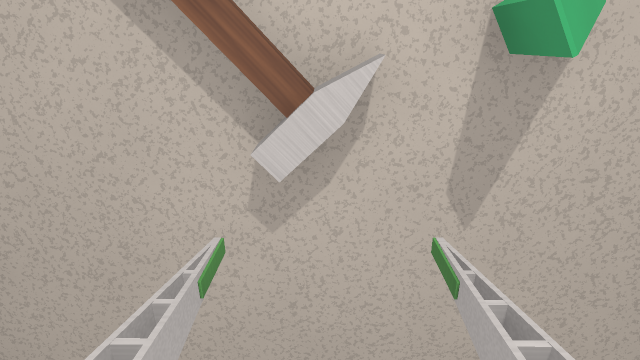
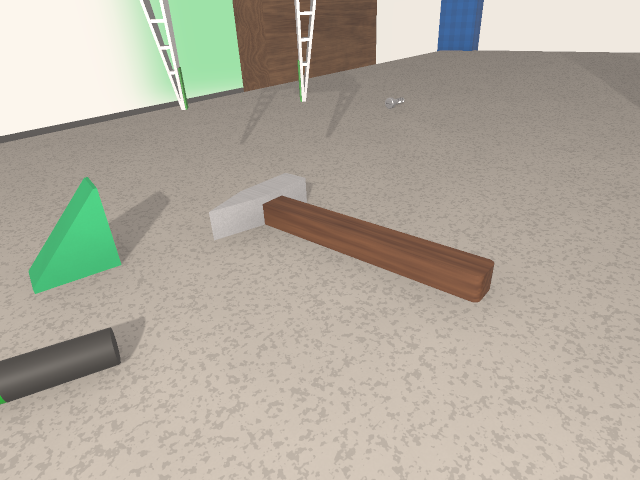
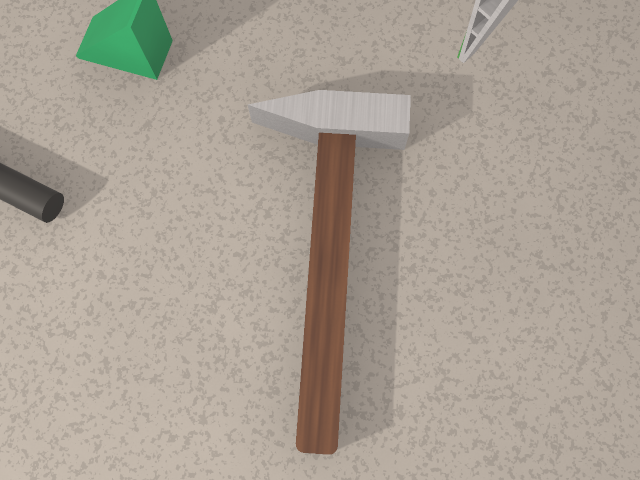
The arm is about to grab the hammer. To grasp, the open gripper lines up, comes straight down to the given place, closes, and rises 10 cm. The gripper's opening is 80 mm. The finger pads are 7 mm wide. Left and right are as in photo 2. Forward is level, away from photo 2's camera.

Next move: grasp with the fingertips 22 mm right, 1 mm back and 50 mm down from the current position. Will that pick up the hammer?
No.
